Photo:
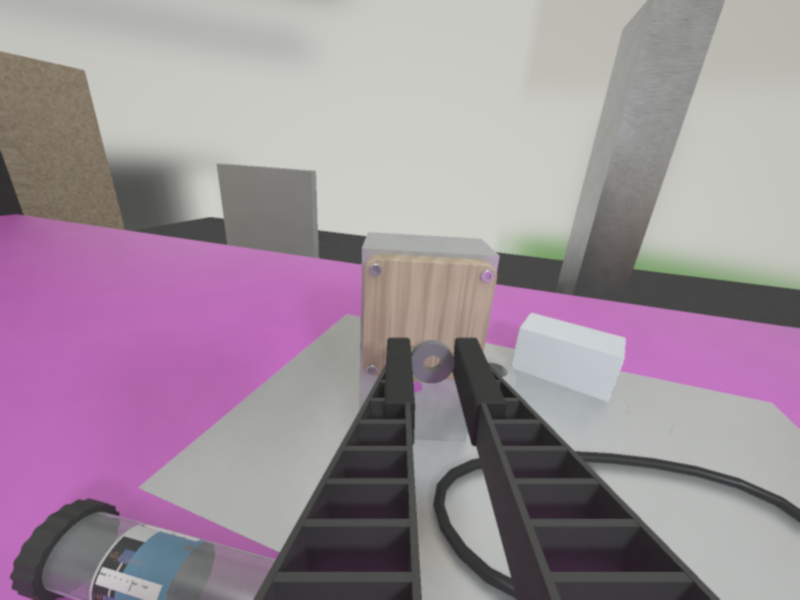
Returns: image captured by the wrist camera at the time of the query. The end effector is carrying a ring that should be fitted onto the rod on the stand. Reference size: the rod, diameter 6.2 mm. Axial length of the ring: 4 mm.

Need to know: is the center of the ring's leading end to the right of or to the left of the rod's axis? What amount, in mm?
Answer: 8.1 mm right
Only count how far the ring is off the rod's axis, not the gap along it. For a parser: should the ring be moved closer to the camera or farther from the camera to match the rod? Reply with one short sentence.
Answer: It should be moved farther from the camera.
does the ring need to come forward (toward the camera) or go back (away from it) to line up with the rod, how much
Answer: back, 16.2 mm
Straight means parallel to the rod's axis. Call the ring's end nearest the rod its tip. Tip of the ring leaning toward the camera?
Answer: No
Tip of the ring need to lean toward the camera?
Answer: Yes
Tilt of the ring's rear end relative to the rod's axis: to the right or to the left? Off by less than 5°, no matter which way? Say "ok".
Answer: ok
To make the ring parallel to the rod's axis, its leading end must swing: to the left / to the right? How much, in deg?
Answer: 2° right
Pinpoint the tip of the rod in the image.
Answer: (416, 387)
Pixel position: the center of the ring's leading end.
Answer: (431, 359)
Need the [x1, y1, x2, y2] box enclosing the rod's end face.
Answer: [409, 381, 422, 392]
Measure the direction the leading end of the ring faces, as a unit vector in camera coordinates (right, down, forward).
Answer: [-0.02, -0.30, 0.96]
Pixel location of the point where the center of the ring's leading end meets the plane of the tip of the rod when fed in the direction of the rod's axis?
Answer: (430, 354)
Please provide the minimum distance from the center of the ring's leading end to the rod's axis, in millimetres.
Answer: 18.1
